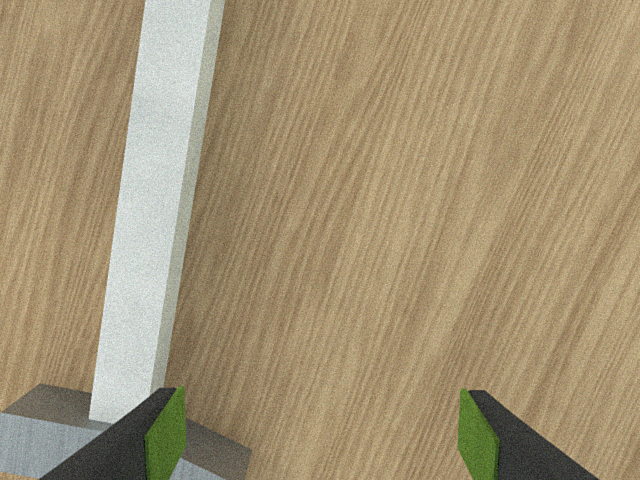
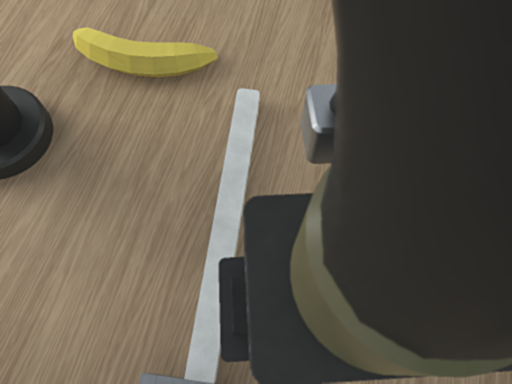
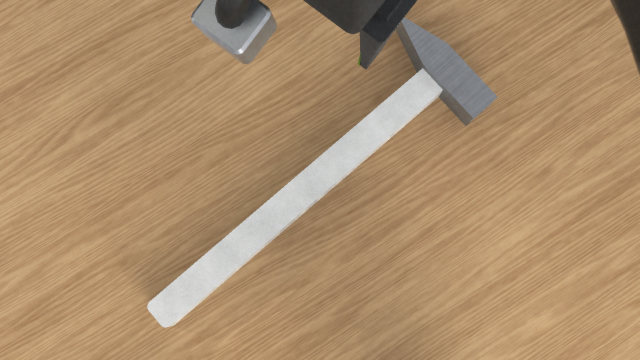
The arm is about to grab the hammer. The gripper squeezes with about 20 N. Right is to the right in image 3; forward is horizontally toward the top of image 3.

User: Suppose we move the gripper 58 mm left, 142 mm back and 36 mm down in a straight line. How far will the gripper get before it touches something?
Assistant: All the way
